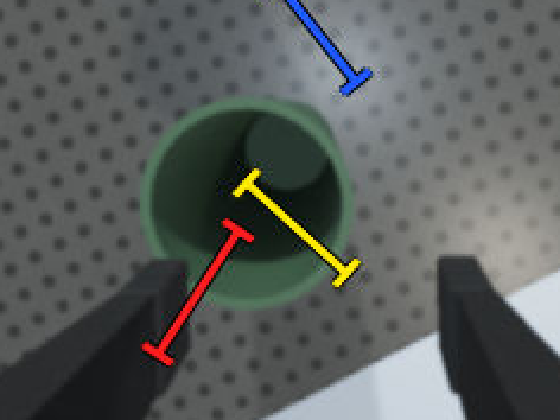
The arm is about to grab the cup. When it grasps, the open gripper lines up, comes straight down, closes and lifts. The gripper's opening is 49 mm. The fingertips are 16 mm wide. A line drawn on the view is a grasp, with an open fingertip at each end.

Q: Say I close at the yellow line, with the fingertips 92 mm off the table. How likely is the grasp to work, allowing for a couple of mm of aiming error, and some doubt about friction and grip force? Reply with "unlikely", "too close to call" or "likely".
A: likely
